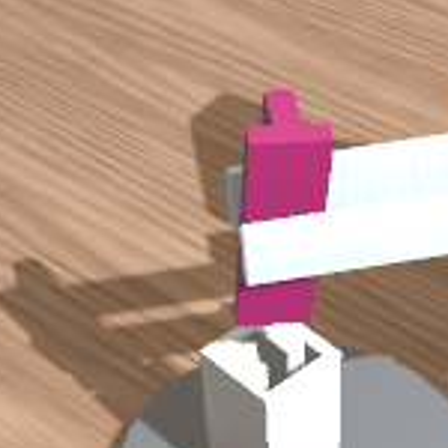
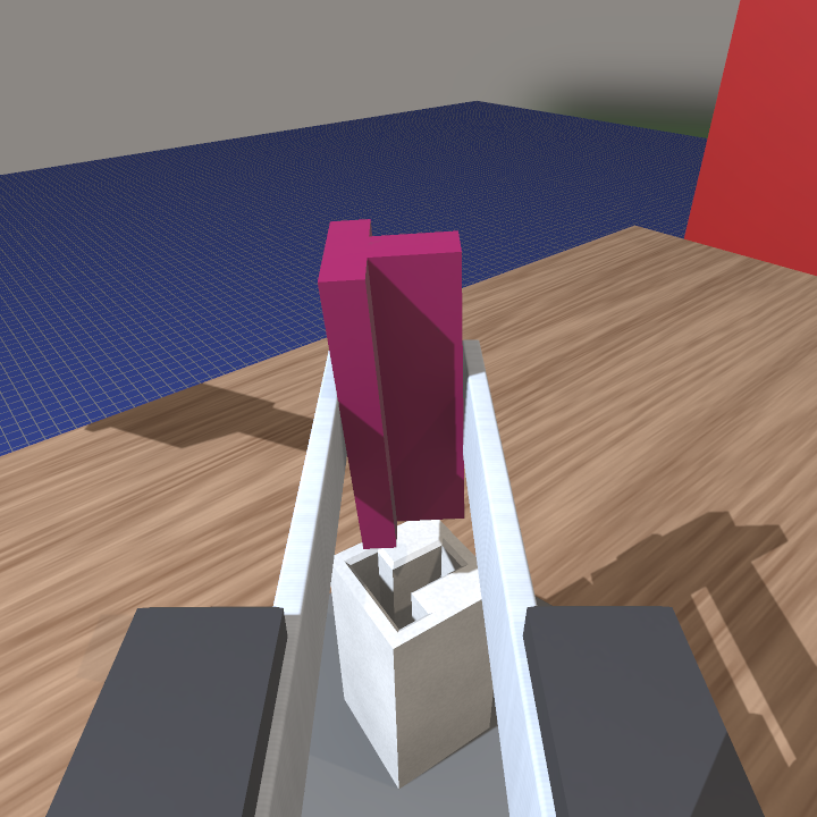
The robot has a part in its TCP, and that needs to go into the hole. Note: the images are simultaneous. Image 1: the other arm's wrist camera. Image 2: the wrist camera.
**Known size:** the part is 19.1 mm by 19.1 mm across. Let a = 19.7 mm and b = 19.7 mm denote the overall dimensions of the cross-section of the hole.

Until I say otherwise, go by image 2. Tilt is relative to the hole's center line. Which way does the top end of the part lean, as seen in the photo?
Left
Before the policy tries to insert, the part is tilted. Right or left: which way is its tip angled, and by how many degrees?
Right, 3 degrees
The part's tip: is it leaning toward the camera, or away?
away
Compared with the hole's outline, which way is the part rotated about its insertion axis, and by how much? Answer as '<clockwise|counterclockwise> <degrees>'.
clockwise 33
